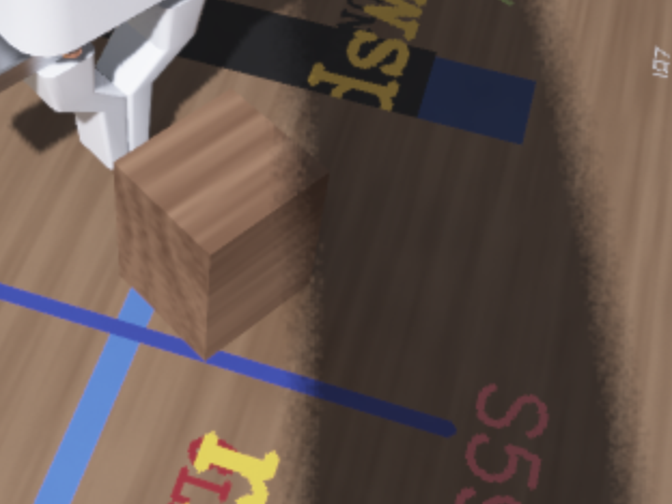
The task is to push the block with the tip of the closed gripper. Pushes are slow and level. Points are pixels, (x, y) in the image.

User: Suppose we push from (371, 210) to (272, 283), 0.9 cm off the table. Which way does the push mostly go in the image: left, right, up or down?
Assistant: left

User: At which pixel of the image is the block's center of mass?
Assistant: (217, 226)

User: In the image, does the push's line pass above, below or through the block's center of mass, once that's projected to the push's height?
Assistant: Below it

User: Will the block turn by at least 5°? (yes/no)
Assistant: yes
